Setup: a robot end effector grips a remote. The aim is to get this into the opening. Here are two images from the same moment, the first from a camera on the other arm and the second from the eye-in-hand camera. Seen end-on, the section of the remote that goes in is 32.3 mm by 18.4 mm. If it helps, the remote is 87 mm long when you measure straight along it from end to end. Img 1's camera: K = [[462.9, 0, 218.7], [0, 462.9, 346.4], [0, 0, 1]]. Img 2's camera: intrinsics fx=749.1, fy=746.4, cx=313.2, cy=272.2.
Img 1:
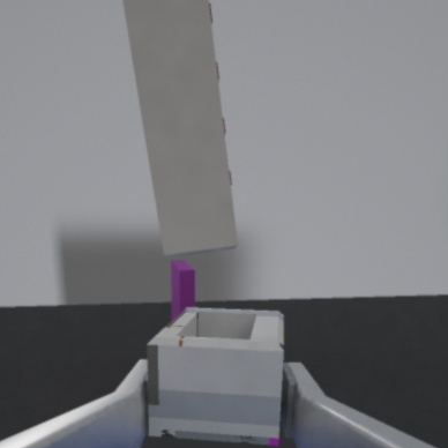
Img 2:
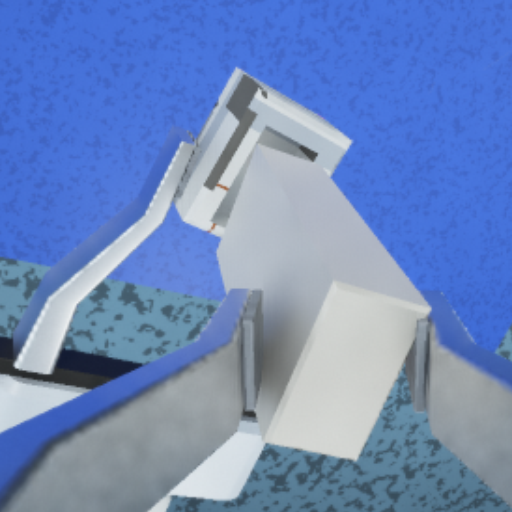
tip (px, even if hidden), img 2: (267, 208)
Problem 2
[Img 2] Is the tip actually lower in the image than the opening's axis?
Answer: no
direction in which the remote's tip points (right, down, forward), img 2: [-0.21, -0.41, 0.89]
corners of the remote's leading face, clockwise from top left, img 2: (258, 146), (316, 166), (275, 265), (219, 249)
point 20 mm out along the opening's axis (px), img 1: (222, 254)
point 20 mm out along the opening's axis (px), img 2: (285, 213)
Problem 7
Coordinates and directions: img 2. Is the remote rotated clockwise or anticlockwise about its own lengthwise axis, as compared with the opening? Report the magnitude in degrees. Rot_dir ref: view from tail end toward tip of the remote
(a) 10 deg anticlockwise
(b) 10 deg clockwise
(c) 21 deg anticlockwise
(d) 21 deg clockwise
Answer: a
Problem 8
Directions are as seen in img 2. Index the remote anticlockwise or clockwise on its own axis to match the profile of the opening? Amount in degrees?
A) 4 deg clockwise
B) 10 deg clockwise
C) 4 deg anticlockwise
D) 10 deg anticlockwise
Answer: B
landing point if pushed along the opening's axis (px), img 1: (200, 323)
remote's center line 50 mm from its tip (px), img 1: (172, 49)
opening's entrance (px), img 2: (264, 187)
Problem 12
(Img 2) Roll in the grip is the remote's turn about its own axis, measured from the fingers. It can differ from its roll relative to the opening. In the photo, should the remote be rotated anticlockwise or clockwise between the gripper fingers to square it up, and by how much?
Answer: It should be rotated 23° anticlockwise between the fingers.
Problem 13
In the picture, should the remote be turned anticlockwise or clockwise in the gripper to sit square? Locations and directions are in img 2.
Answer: anticlockwise
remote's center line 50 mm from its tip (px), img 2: (304, 286)
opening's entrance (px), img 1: (220, 323)
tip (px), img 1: (201, 250)
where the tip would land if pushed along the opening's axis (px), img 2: (246, 181)
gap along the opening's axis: 0.0210 m
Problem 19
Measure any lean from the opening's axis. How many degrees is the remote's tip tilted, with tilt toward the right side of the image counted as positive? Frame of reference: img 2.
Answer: 8°
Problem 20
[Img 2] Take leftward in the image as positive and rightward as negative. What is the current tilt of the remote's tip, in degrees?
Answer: -8°
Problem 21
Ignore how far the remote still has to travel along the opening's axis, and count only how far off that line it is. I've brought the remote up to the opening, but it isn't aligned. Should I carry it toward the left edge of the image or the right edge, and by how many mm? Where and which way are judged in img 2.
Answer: The right edge, 5.3 mm
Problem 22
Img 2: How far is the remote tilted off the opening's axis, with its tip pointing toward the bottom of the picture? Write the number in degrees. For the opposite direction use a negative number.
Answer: 4
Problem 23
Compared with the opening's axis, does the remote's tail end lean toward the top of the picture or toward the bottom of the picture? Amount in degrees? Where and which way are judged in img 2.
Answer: up, 4 deg
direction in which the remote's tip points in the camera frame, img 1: [0.13, 0.96, 0.26]
